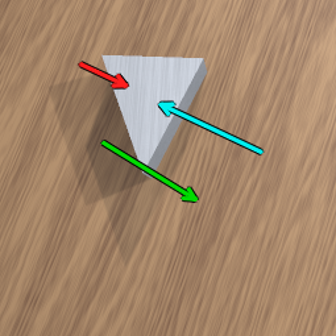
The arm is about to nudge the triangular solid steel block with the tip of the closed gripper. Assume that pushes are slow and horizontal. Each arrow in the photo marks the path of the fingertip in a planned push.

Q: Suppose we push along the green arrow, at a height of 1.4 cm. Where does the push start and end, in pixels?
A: From [103, 142] to [195, 199]

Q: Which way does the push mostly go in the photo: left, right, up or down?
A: right

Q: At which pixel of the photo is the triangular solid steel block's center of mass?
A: [153, 100]

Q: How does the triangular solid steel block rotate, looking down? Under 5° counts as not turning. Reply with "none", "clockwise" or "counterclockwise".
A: counterclockwise
